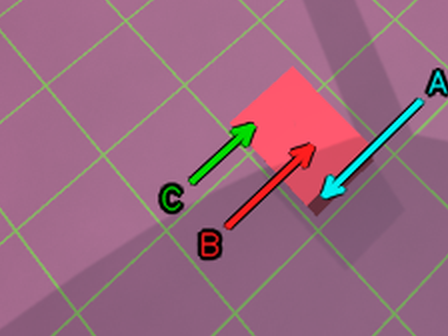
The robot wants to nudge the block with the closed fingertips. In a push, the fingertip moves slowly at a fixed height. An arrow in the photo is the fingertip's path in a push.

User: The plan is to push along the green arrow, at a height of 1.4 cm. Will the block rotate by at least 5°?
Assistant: Yes
